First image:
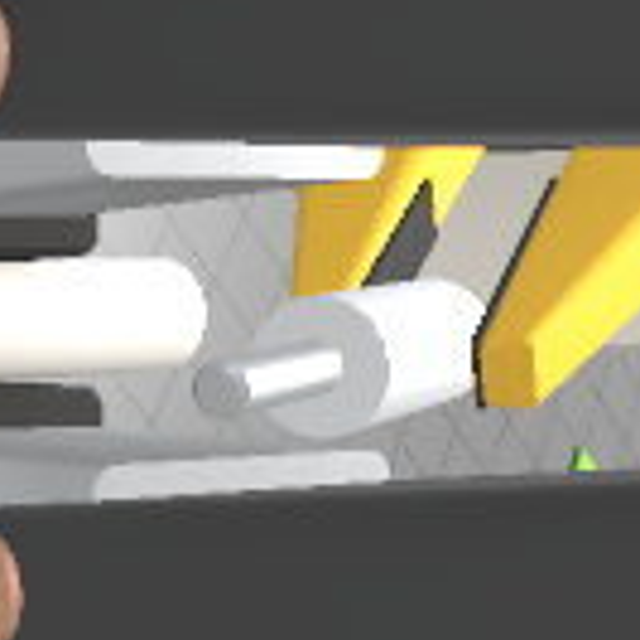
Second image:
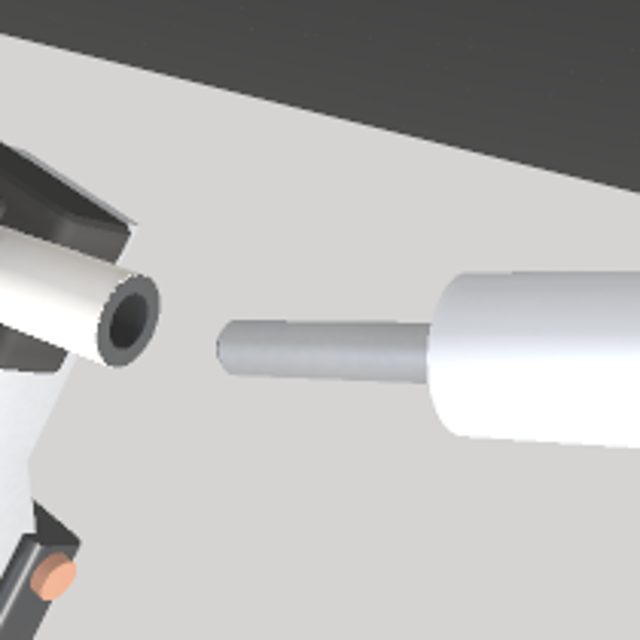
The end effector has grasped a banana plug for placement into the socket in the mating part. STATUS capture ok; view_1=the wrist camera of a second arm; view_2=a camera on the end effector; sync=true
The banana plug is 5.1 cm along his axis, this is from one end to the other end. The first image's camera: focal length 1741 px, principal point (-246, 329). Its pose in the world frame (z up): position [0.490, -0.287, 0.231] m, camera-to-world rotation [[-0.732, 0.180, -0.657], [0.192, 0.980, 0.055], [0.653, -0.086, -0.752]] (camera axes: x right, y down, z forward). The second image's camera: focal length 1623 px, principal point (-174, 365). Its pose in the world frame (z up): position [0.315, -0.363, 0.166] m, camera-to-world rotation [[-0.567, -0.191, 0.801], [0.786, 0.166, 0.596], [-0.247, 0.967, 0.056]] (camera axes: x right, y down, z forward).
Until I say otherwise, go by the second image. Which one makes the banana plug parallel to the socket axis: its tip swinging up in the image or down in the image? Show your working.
Tip at (227, 347)
20 mm back along its center line: (498, 355)
If it were straight, that would be at (485, 441)
The difference has a component of 85.2 px up in the image
At about 15.87 px/mm, that's 85.2 / 15.87 = 5.4 mm
Its rear end leans asin(5.4 / 20) = 16° that way, so its tip points down in the image
So: Up
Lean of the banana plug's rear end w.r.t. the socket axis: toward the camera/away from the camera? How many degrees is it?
Toward, 4°
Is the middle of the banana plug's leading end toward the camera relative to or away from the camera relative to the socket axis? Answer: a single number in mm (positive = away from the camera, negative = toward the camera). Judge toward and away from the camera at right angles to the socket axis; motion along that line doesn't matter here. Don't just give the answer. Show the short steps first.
The second image: tip at (227, 347), socket at (128, 321)
The first image: tip at (217, 390), socket at (160, 314)
Let g be the gap along the axis, d the offset away from the second image's camera, and s the offset downward in the second image
s ≈ -0.7 mm
In the second image it looks 7.3 mm out along the axis: 0.82 g + 0.57 d = 7.3
In the first image it looks 5.2 mm across the axis (down is positive): 0.99 d - 0.1 s = 5.2
Solving: g = 5.3 mm, d = 5.2 mm
So: 5.2
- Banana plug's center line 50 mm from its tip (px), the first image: (451, 335)
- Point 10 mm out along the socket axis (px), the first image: (261, 309)
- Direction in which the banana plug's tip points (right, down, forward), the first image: [-0.62, 0.07, -0.78]
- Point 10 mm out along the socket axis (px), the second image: (243, 363)
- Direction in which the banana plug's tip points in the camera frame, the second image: [-0.67, -0.03, 0.74]
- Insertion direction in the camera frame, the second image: [-0.65, -0.31, 0.69]
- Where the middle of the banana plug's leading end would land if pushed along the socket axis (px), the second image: (168, 326)
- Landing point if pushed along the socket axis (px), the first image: (162, 395)
